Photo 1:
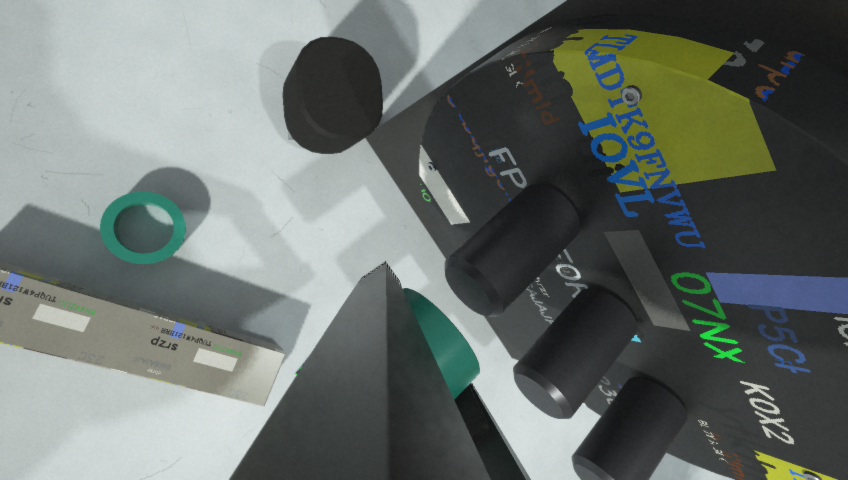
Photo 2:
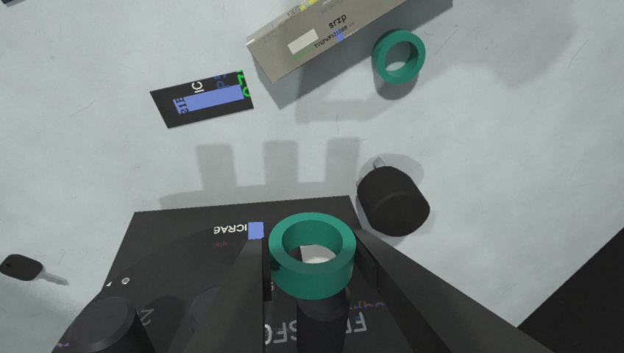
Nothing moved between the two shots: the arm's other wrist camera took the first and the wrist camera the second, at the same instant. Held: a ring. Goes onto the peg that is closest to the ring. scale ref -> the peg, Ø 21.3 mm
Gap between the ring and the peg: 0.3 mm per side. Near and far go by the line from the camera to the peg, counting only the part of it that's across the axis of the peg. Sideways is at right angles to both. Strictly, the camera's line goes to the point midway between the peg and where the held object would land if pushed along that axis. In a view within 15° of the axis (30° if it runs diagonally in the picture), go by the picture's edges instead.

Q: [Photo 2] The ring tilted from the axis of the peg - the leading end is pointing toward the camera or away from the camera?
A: Toward
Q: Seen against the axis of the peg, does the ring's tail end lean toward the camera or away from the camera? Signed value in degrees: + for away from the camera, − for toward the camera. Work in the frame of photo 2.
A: 2
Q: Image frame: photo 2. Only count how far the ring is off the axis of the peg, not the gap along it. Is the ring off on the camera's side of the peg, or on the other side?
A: the other side
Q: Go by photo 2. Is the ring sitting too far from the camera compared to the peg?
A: Yes
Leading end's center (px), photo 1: (438,331)
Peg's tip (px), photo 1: (467,291)
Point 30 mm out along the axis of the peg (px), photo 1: (387,369)
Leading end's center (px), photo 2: (311,265)
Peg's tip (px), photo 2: (323,292)
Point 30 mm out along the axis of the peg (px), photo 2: (328,238)
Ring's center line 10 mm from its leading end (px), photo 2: (312,245)
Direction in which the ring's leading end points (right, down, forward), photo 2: [-0.03, 0.84, 0.54]
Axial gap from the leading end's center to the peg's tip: 12.0 mm
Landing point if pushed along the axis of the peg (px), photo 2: (310,284)
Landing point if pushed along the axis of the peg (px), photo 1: (467,303)
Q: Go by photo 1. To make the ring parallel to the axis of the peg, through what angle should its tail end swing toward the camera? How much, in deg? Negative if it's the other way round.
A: 2
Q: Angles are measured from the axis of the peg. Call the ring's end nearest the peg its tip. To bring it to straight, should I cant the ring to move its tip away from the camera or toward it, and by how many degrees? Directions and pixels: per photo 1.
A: Tip away from the camera, 2°
